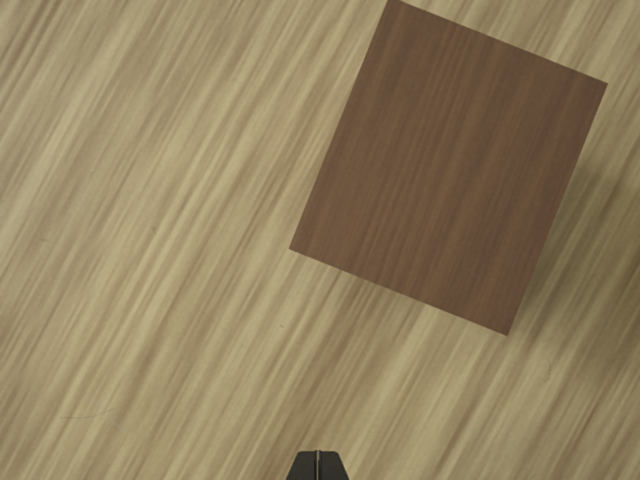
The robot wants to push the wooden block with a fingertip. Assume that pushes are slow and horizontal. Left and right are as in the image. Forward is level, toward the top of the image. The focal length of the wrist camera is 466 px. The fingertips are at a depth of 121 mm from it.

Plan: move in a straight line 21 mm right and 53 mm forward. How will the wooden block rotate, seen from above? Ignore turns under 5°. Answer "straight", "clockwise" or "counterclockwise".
straight
